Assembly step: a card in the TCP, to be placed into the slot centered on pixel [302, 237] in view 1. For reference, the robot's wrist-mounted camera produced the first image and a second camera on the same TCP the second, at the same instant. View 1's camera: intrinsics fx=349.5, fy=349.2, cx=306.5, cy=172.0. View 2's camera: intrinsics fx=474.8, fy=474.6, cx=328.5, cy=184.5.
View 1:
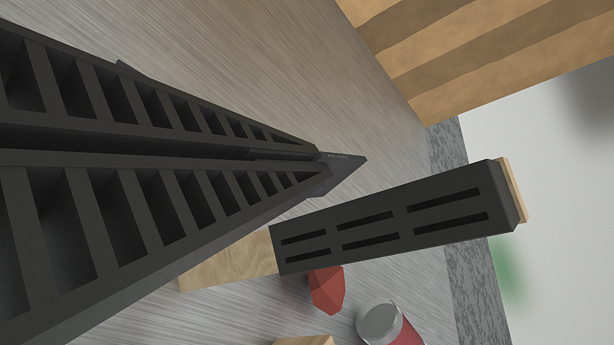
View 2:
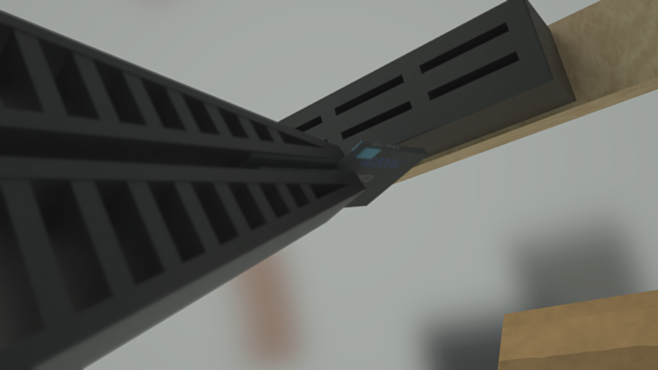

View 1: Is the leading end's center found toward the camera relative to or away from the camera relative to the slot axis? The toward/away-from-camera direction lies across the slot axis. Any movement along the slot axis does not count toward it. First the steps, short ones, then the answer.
View 1: leading end at (343, 177), slot at (302, 237)
View 2: leading end at (394, 178), slot at (470, 77)
Let g be the gap along the axis, d the offset away from view 1's camera, and s the offset downward in view 1
s ≈ -21.6 mm
In view 1 it looks -21.1 mm out along the axis: 0.6 g + 0.8 d + 0.1 s = -21.1
In view 2 it looks 3.5 mm out along the axis: 0.38 g - 0.66 d + 0.65 s = 3.5
Solving: g = 2.2 mm, d = -25.3 mm
Answer: toward
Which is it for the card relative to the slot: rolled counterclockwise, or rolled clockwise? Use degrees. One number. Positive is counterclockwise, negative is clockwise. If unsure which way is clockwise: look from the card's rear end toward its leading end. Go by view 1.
+19
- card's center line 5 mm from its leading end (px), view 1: (337, 177)
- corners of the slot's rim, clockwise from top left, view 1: (280, 240), (324, 228), (326, 234), (281, 245)
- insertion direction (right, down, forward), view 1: [0.57, 0.00, 0.82]
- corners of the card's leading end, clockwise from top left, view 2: (363, 200), (424, 148), (428, 154), (366, 206)
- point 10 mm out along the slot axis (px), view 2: (456, 69)
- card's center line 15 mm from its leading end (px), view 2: (366, 178)
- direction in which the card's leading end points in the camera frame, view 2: [0.58, -0.01, 0.81]
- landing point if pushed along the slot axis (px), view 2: (397, 178)
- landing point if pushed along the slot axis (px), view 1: (345, 177)
